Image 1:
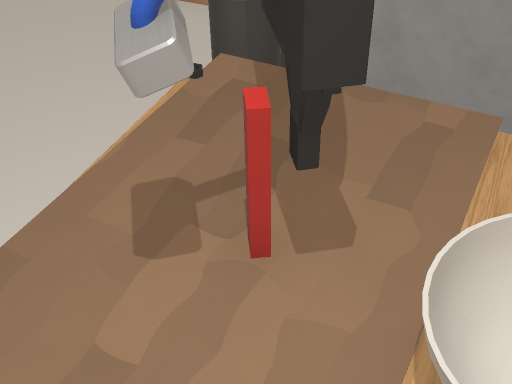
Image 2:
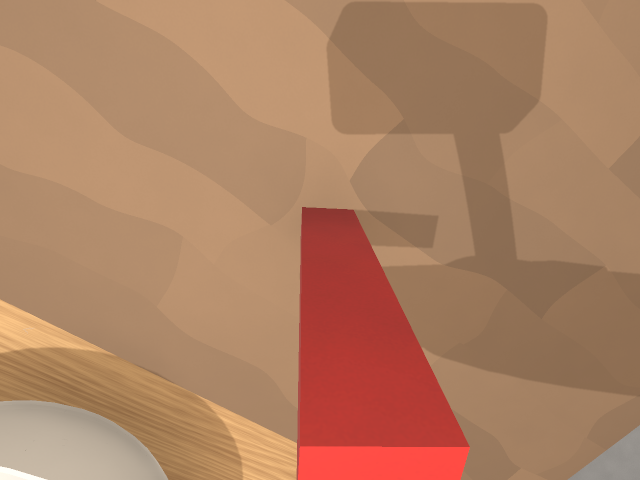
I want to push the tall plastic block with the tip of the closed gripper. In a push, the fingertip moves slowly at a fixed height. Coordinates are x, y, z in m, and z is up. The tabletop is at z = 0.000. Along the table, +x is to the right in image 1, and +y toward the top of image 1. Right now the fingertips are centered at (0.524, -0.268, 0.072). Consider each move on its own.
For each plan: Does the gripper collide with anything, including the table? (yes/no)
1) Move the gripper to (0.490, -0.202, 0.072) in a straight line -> no
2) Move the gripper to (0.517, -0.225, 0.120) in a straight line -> no
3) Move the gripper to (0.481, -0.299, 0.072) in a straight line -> yes
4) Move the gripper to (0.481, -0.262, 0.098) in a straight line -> yes
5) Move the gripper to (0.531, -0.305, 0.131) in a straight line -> no
